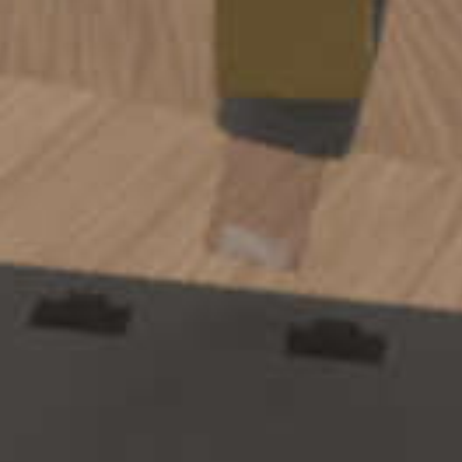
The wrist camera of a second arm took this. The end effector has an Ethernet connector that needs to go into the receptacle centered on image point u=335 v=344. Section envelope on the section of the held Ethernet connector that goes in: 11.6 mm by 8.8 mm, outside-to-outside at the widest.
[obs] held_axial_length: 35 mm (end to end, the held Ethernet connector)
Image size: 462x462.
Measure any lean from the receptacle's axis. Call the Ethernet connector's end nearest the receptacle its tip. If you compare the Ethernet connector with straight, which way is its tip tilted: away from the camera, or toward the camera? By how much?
Toward the camera, 14 degrees
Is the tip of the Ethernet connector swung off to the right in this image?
No.
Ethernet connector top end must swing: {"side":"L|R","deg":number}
{"side":"L","deg":10}
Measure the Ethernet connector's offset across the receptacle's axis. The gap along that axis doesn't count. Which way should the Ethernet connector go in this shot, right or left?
It should go right.
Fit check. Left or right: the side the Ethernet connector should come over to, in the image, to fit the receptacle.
Right
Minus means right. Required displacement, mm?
-11.3 mm
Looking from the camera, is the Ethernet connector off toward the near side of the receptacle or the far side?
Far side
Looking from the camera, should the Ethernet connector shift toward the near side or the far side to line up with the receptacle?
Near side
